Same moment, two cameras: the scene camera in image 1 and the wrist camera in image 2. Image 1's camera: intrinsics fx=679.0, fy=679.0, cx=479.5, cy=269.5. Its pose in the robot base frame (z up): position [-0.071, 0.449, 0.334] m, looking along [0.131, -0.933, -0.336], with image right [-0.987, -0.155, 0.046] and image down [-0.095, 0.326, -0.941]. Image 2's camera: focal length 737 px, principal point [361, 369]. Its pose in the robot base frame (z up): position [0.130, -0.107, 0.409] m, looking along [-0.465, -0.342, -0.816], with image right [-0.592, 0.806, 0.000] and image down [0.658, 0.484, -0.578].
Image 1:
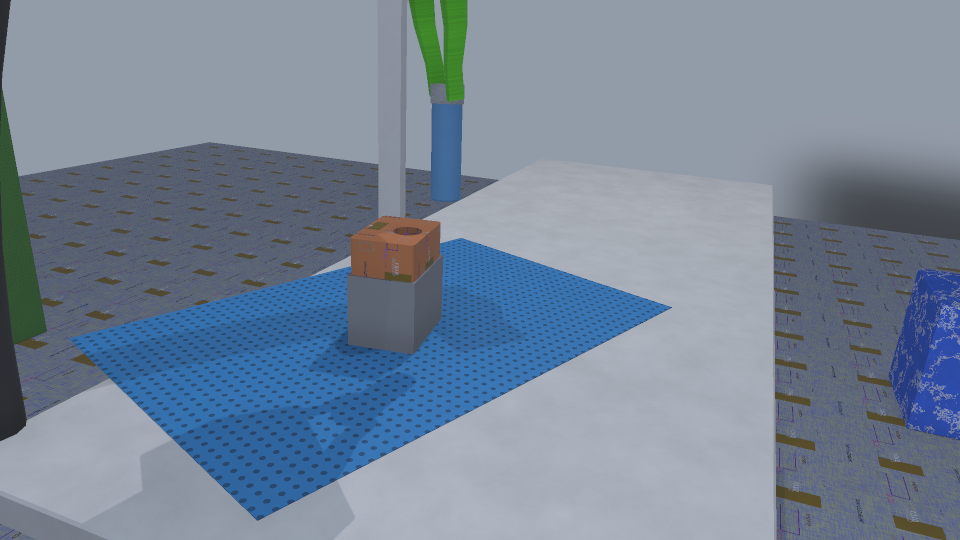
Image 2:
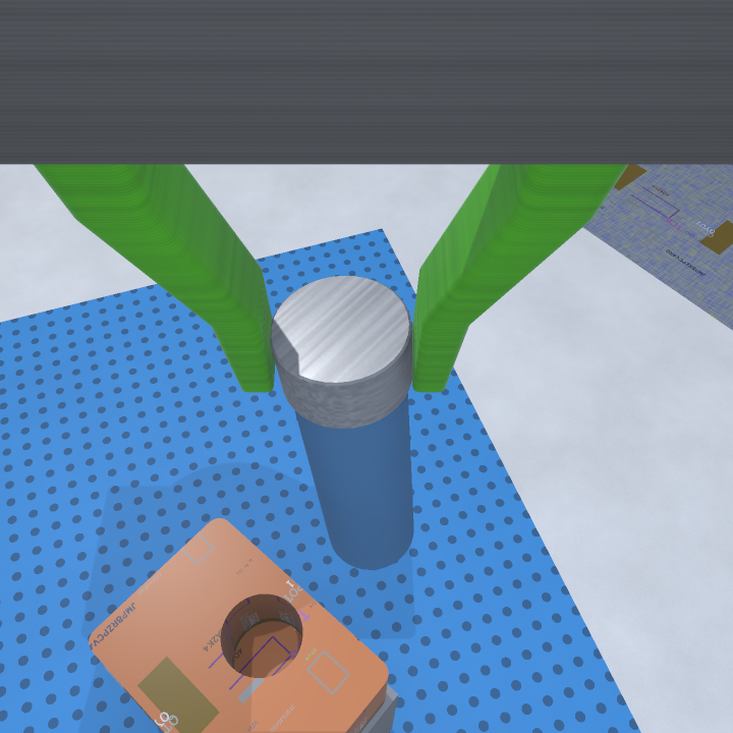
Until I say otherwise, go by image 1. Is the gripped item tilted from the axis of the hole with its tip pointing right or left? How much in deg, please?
Right, 1°
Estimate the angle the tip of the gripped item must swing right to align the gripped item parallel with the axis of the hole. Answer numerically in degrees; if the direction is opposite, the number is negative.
-1
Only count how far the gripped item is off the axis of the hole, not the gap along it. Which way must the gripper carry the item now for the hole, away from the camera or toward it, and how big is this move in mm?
Away from the camera, 26.5 mm.
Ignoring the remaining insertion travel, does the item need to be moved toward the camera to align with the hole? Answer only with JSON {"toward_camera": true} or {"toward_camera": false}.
{"toward_camera": false}
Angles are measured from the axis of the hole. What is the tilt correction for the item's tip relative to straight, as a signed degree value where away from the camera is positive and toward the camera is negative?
+4°
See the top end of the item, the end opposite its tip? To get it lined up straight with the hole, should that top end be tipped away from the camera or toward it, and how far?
Toward the camera, 4 degrees.
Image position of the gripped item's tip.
[445, 200]
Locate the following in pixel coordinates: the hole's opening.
[407, 231]
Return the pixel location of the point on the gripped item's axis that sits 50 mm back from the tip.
[446, 146]
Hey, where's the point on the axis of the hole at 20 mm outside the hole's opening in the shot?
[407, 211]
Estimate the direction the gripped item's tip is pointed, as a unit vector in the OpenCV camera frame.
[-0.03, 0.96, 0.26]
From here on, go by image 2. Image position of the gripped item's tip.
[371, 531]
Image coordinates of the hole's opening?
[261, 634]
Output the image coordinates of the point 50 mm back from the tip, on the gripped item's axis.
[359, 455]
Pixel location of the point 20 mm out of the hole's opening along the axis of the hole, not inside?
[255, 617]
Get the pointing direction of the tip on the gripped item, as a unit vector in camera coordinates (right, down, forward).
[0.08, 0.59, 0.80]
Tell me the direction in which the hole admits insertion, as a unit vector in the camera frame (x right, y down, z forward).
[0.00, 0.58, 0.82]
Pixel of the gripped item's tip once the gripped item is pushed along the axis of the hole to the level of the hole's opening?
[370, 573]
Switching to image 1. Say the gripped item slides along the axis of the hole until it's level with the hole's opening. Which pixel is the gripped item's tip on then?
[444, 239]
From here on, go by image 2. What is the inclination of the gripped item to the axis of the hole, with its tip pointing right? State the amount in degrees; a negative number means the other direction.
4
